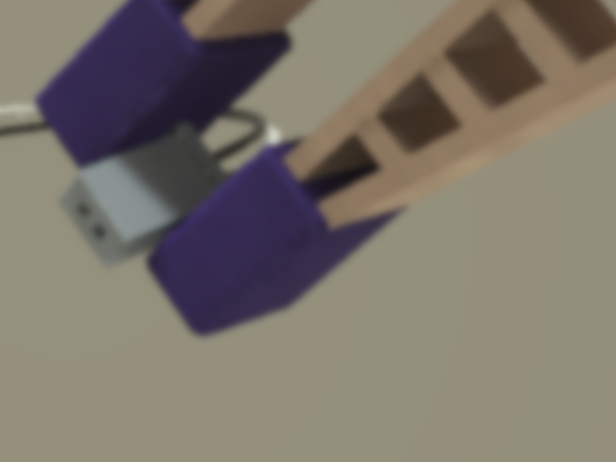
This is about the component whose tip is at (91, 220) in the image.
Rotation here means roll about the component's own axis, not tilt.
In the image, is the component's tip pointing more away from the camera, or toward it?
toward
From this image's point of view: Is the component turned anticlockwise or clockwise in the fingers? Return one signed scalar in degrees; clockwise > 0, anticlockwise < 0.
-2
